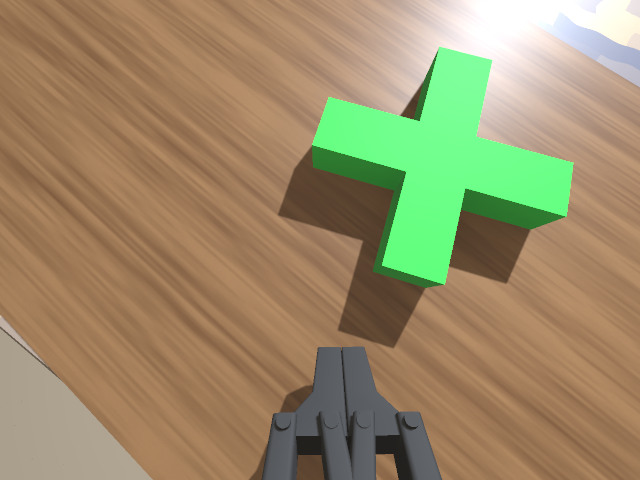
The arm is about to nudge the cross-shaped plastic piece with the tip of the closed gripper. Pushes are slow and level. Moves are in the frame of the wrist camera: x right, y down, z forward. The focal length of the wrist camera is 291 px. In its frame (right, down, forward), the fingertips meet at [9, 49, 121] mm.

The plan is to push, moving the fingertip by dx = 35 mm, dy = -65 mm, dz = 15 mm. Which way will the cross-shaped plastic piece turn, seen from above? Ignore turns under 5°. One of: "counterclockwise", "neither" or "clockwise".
neither
